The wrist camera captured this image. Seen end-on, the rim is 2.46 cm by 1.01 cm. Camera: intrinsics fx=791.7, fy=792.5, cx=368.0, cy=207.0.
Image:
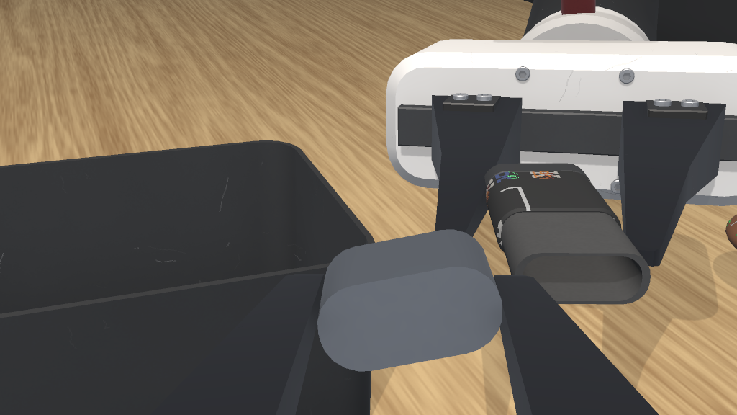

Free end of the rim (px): (582, 278)
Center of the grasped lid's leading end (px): (406, 276)
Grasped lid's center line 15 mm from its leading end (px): (409, 312)
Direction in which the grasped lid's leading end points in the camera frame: [0.01, -0.30, 0.95]
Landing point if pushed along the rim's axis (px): (406, 272)

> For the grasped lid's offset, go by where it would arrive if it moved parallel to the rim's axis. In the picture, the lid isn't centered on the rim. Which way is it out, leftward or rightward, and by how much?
Leftward, 30.9 mm

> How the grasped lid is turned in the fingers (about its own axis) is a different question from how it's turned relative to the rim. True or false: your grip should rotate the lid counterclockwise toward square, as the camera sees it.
False

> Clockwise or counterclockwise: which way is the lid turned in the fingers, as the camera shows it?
counterclockwise

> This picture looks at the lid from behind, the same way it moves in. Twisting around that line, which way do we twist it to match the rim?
Clockwise.

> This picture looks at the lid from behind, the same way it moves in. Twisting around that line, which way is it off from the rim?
Counterclockwise.

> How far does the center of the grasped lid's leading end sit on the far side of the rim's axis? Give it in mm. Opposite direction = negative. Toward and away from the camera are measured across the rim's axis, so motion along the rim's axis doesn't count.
-9.0

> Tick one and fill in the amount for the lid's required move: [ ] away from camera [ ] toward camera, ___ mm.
Away from camera, 9.0 mm

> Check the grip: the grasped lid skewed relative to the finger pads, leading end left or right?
Left
